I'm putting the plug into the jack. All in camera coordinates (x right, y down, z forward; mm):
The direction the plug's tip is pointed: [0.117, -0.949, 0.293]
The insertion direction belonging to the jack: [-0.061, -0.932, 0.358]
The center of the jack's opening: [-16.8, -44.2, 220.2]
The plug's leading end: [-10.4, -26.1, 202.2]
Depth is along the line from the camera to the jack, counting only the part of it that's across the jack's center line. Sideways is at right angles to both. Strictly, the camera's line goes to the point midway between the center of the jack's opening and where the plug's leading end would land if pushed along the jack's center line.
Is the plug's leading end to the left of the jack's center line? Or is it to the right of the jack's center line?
Right
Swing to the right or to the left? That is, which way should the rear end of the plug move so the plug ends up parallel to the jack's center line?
Right
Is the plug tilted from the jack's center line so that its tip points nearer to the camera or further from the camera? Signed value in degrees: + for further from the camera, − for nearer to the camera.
-4
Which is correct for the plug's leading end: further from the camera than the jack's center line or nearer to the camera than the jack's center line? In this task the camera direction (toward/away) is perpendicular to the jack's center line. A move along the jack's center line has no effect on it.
Nearer
